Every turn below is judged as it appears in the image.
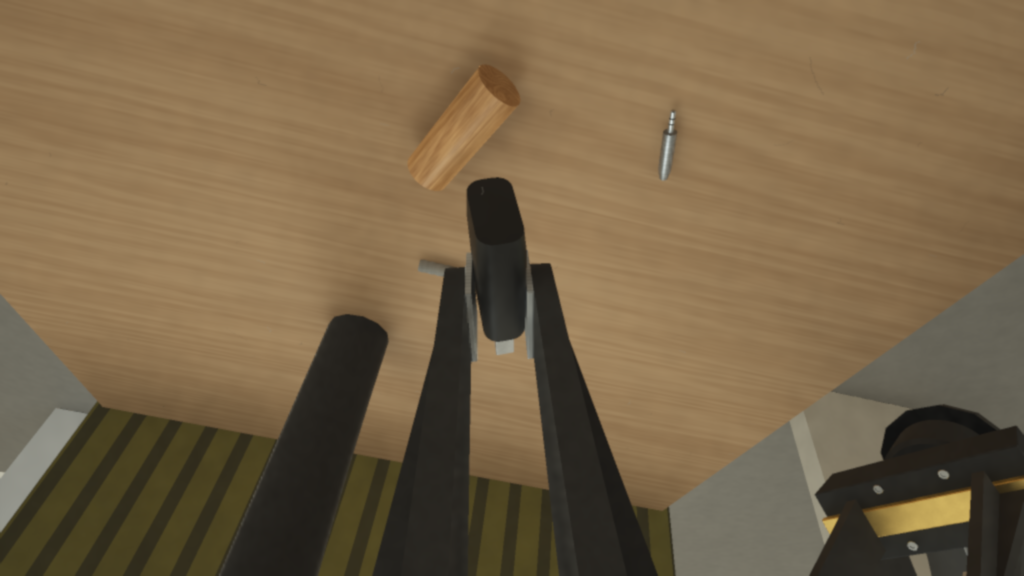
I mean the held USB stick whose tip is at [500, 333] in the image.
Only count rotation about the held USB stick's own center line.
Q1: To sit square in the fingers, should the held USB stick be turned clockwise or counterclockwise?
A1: clockwise
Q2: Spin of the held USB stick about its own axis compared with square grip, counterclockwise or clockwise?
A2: counterclockwise
